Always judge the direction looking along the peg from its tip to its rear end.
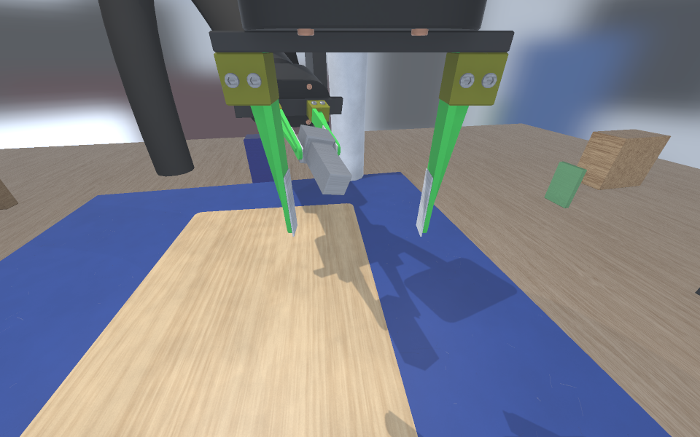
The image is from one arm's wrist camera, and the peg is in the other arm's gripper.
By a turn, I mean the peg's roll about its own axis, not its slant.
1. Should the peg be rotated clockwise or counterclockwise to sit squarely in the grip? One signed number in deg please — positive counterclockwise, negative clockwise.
+13.4
